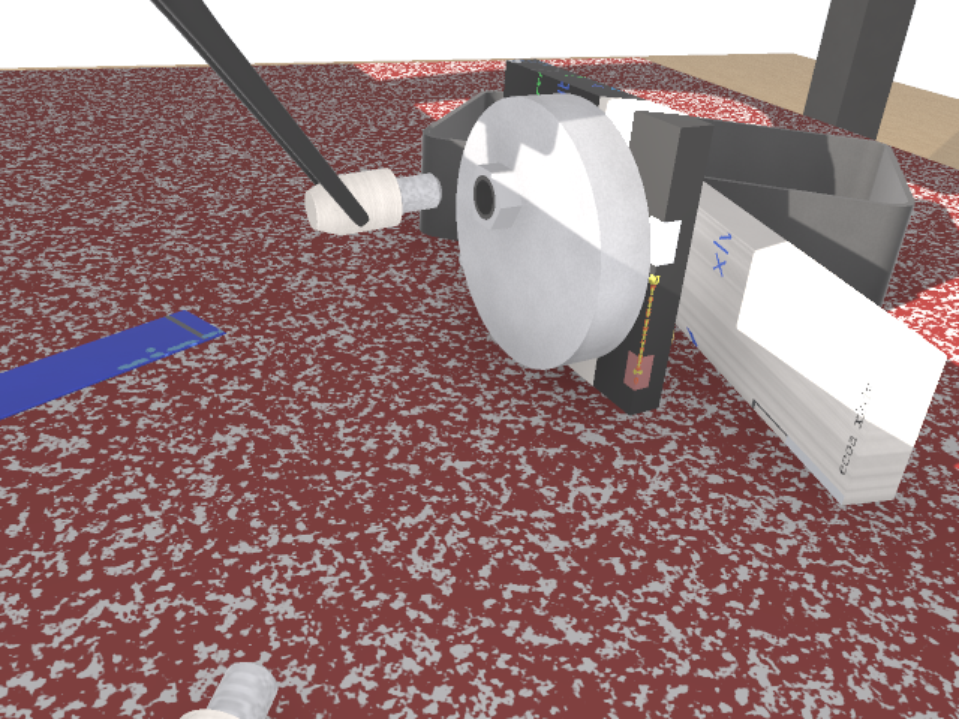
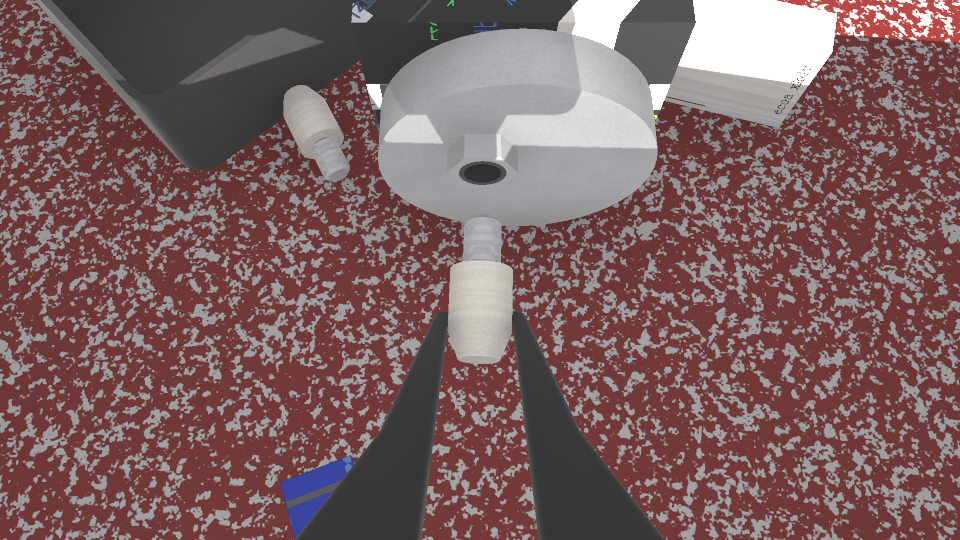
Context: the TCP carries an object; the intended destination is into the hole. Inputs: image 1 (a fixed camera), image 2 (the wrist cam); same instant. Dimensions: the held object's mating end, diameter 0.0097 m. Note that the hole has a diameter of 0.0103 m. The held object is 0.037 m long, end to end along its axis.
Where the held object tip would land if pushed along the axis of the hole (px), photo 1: (485, 184)
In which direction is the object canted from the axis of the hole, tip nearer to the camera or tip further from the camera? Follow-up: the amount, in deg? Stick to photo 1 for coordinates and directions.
Nearer, 3°
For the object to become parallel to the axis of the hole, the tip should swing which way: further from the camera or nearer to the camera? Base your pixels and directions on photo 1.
Further
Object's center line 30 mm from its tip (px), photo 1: (335, 206)
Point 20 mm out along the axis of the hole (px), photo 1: (422, 205)
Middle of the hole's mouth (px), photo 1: (484, 197)
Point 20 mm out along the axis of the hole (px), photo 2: (482, 240)
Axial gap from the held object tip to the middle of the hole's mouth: 15.7 mm
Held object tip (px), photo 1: (437, 189)
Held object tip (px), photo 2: (483, 219)
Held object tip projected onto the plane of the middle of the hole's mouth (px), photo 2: (483, 165)
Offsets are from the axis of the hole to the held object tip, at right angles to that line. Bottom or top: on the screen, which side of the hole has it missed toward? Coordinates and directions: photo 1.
top
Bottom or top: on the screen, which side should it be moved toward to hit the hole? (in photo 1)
bottom
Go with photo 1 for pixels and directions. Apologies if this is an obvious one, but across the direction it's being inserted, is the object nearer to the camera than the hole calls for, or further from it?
nearer
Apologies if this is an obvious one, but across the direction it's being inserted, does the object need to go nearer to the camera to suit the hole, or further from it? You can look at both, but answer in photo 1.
further
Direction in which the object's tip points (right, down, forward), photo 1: [0.89, -0.23, 0.40]
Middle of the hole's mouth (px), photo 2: (482, 173)
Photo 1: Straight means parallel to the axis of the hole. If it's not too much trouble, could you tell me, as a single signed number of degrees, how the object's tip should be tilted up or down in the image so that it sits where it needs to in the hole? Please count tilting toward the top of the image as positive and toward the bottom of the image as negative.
-3°
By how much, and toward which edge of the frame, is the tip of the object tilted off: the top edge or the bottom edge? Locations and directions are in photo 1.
3° toward the top edge
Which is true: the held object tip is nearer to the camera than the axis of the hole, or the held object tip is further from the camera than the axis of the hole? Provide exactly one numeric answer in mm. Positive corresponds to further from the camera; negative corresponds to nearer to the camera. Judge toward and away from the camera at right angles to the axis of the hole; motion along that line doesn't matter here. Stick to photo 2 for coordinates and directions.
-4.1
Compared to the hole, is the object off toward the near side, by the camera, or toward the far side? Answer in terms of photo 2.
Toward the near side, 4.1 mm.
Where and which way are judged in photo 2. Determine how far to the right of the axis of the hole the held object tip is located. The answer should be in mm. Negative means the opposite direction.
0.1
